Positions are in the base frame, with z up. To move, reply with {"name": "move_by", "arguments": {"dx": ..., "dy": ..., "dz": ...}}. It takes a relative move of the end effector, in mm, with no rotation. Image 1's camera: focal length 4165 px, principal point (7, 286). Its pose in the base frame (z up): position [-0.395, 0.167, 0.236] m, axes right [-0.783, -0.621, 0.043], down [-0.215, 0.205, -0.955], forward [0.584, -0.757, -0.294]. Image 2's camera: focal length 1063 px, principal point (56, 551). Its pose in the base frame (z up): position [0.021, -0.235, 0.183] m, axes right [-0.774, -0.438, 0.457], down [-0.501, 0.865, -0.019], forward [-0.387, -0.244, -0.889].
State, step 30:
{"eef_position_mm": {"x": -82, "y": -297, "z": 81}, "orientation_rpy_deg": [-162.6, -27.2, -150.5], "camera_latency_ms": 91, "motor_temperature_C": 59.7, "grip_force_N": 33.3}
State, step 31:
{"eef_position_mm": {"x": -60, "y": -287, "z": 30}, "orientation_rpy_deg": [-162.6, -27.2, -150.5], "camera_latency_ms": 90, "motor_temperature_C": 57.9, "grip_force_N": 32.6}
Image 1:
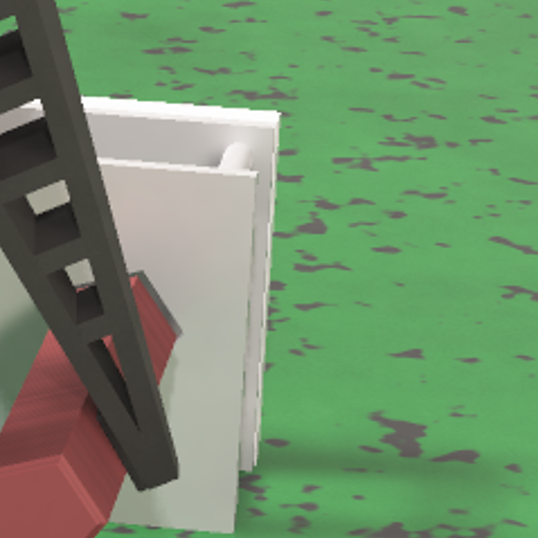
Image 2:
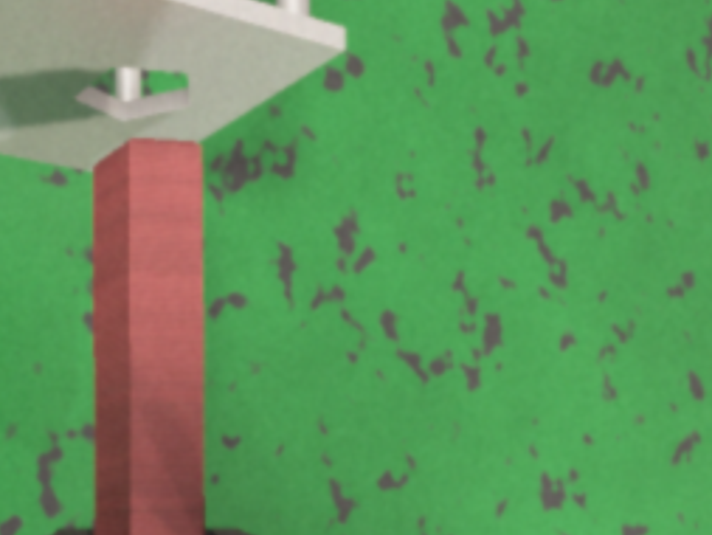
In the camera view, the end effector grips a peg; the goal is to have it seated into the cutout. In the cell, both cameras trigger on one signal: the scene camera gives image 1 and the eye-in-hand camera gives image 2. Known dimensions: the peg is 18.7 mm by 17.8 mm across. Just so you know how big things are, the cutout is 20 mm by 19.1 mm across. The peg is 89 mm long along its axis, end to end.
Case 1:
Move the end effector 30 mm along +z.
{"name": "move_by", "arguments": {"dx": 0, "dy": 0, "dz": 30}}
